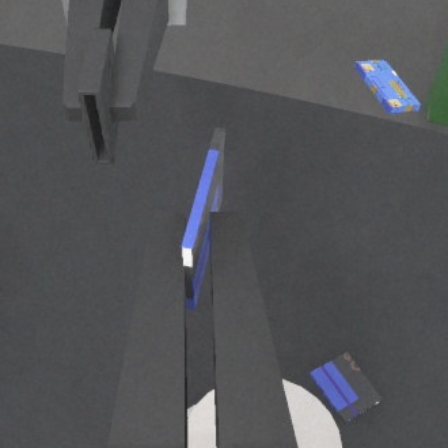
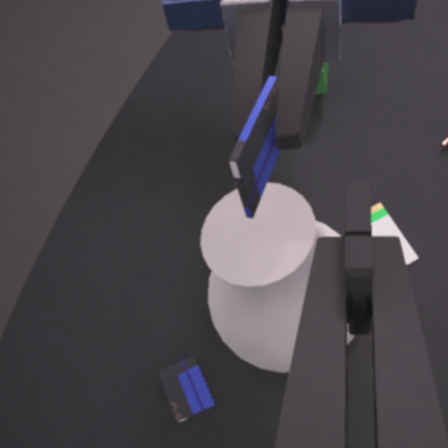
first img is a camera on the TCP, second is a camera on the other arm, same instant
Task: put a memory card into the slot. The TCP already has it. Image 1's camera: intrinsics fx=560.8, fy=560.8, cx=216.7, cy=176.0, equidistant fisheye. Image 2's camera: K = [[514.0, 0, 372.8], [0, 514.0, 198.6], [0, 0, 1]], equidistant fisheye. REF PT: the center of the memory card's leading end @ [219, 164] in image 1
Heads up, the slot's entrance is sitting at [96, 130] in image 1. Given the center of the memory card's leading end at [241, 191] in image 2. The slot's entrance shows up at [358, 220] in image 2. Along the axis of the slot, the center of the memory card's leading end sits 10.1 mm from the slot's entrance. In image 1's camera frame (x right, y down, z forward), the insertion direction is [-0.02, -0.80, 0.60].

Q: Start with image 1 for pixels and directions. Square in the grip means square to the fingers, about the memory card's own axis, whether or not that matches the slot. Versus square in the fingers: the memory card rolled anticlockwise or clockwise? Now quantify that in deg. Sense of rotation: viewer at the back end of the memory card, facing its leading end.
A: 0 deg
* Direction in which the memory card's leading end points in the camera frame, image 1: [0.19, -0.73, 0.65]
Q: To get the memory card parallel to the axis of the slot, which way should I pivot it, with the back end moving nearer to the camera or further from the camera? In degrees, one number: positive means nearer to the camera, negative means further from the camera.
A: -3
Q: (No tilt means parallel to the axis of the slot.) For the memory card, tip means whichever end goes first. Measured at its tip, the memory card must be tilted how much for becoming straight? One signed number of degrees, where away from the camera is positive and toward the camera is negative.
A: -3°
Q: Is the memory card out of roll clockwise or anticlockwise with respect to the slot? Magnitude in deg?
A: 0 deg
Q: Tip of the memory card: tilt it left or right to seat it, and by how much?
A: Left by 12°
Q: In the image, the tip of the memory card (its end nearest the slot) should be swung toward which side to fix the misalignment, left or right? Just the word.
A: left
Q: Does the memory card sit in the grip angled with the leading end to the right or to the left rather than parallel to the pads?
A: Right
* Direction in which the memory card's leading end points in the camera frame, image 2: [-0.18, 0.79, -0.59]
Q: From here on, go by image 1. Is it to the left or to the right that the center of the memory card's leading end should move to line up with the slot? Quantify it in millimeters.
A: 29.8 mm left
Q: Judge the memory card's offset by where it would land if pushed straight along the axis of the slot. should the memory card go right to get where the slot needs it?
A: no
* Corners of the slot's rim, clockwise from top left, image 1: [83, 95], [94, 95], [108, 161], [98, 161]
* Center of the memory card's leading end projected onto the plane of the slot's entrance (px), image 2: [235, 222]
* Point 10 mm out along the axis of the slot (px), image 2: [358, 189]
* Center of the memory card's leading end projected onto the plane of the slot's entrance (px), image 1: [218, 131]
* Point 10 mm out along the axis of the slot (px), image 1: [91, 162]
